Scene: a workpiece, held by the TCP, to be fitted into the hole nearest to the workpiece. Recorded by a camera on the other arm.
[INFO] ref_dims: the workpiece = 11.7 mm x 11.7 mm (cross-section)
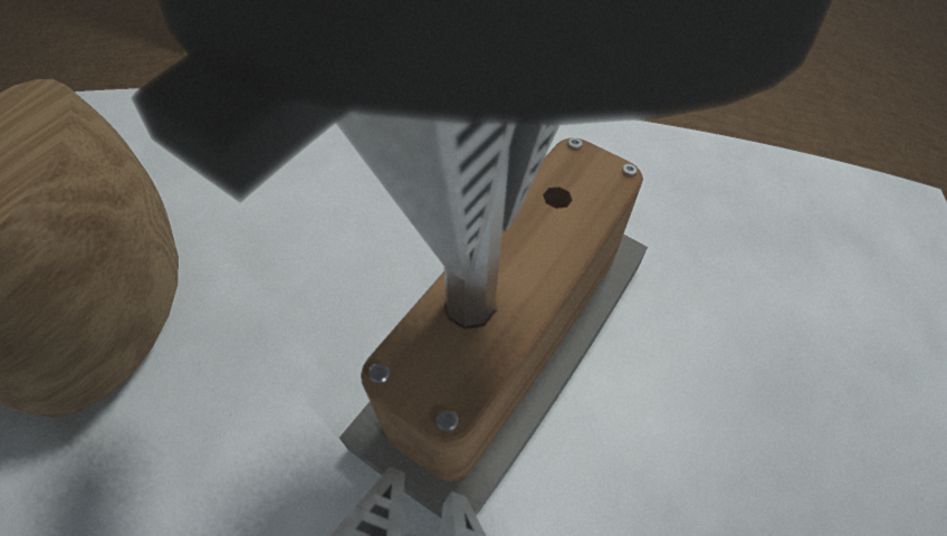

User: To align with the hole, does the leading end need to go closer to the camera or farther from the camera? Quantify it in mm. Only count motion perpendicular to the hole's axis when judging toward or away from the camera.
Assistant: farther, 0.1 mm
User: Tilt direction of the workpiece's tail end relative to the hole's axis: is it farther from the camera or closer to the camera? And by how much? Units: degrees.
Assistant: 0°
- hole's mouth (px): [470, 305]
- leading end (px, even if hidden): [470, 305]
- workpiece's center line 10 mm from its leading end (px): [470, 284]
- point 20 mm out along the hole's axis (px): [470, 260]
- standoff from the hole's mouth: 0.2 mm
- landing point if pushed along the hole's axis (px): [470, 306]
